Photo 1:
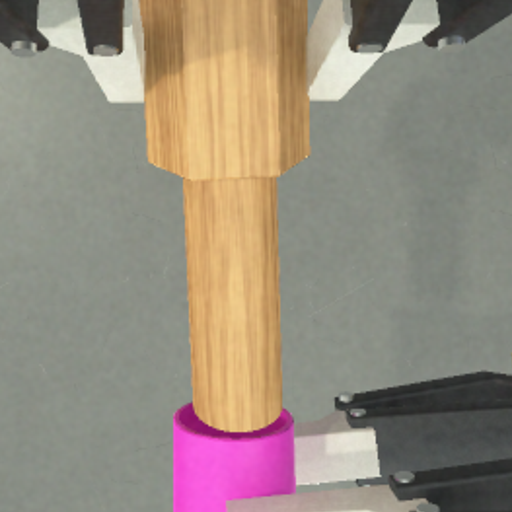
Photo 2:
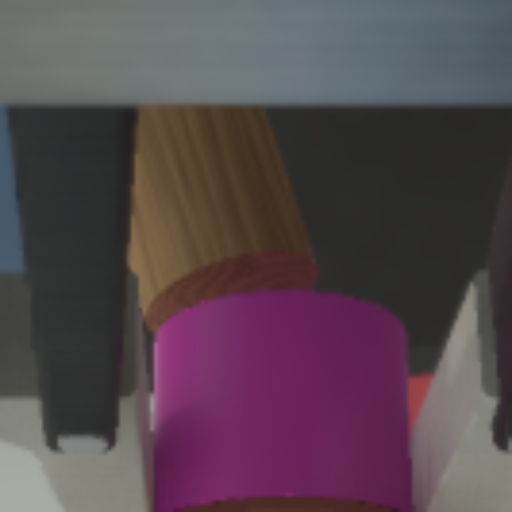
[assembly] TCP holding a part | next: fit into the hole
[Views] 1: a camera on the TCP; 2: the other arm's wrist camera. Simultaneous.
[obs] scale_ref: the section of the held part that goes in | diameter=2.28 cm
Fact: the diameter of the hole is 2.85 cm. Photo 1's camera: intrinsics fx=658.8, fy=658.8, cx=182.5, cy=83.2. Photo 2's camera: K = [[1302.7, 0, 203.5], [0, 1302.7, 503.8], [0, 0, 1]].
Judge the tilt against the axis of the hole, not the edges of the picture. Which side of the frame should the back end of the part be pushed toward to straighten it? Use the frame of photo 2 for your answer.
Right
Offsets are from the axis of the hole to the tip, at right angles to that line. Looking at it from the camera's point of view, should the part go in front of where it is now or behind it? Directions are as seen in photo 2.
behind
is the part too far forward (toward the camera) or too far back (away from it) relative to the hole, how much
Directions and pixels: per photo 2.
too far forward, 1.2 mm
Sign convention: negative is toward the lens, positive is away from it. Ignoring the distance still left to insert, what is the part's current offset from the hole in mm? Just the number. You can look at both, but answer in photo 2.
-1.2
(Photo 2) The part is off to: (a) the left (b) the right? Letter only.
a
